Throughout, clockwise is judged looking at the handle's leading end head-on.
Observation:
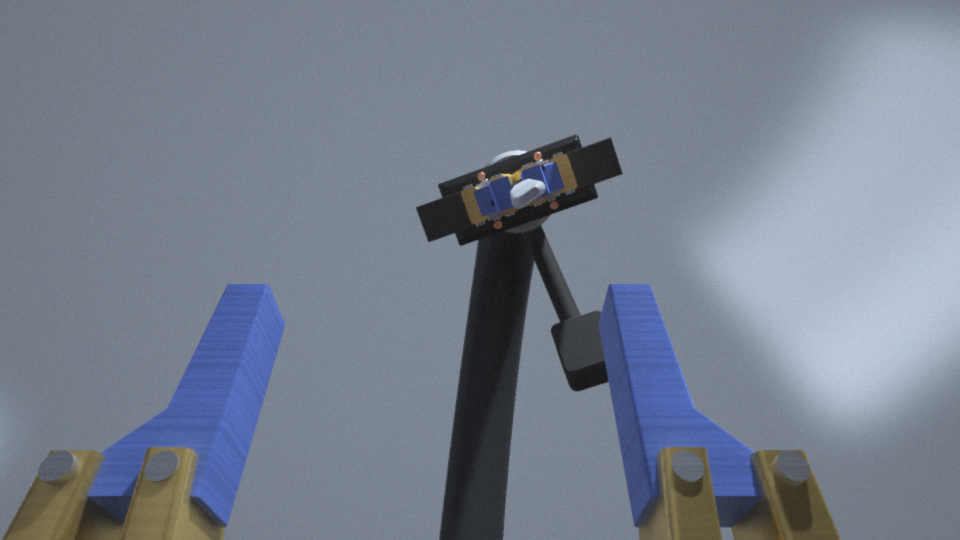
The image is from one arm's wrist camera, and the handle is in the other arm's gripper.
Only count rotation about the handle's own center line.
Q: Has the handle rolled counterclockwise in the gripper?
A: Yes
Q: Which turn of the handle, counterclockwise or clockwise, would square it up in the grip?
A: Clockwise
